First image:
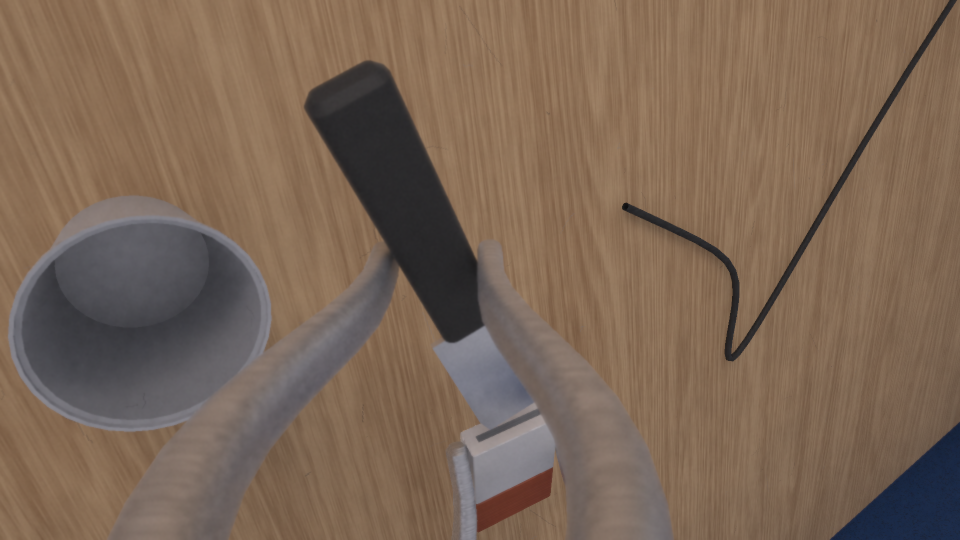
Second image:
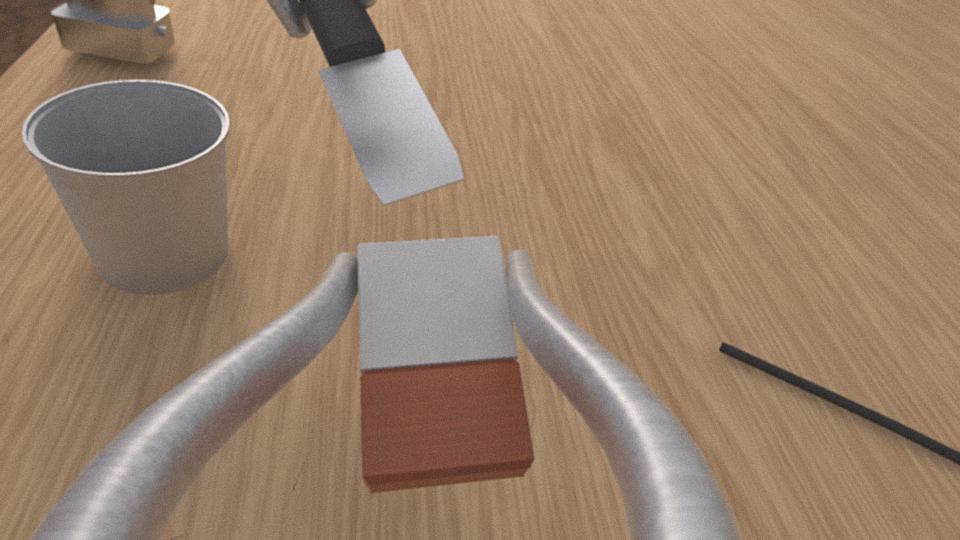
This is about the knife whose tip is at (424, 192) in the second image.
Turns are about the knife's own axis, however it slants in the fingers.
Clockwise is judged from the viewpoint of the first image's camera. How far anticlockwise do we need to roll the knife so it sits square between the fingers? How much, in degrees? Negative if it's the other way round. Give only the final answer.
-26

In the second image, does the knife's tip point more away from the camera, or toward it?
toward

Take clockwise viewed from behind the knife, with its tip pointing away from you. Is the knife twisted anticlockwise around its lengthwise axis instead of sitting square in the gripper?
yes

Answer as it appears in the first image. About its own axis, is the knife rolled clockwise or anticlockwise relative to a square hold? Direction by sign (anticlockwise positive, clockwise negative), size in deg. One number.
26
